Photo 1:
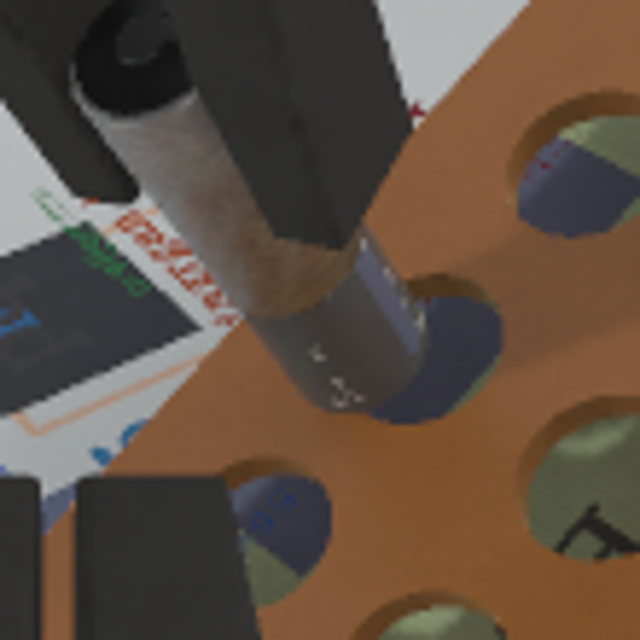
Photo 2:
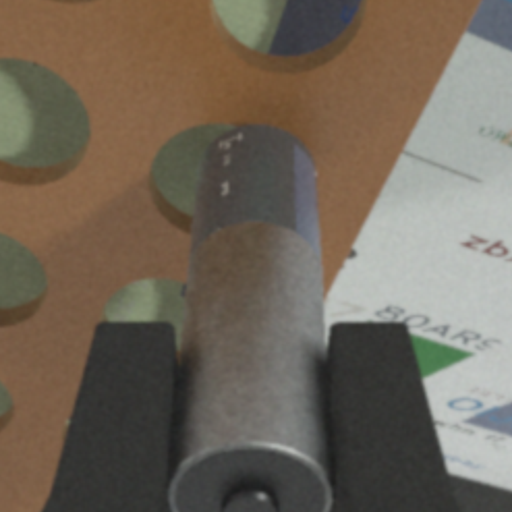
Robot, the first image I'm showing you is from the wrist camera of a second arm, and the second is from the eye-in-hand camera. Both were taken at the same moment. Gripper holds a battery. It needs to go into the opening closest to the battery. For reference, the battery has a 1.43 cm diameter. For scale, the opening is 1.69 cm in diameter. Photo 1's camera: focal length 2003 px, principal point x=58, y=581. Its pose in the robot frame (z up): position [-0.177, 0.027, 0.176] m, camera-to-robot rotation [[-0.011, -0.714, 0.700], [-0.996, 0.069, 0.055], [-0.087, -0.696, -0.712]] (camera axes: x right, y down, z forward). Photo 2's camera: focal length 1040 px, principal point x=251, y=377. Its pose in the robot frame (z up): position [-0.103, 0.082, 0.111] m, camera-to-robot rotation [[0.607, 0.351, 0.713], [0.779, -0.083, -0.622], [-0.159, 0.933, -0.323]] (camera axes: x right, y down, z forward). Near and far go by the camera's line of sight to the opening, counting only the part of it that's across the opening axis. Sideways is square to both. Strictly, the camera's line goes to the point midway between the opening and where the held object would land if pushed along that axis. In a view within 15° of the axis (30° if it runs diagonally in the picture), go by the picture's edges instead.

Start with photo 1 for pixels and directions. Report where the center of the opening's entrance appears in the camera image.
x=420, y=348
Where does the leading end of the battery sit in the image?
x=358, y=351
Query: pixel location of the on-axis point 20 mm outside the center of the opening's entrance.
x=349, y=241
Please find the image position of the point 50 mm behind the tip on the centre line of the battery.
x=149, y=45
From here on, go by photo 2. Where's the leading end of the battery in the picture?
x=257, y=175
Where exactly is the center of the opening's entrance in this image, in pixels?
x=217, y=184
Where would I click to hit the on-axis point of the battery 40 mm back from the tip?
x=252, y=416
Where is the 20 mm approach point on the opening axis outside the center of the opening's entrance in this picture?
x=212, y=286
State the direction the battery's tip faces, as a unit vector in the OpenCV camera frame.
[0.01, -0.69, 0.72]
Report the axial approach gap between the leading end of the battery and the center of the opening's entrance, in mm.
2.3 mm
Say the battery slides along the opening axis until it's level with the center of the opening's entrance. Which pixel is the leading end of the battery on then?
x=256, y=165
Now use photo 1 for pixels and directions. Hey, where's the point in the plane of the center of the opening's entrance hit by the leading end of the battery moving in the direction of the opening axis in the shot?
x=366, y=362
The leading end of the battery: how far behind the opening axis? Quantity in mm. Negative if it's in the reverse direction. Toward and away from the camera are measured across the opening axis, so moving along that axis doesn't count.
2.3
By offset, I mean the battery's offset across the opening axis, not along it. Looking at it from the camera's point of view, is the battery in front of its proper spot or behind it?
behind
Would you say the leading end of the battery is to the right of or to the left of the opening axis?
Left
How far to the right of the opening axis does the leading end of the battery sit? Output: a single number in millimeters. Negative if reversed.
-5.1
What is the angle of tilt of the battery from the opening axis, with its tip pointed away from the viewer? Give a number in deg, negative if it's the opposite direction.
1
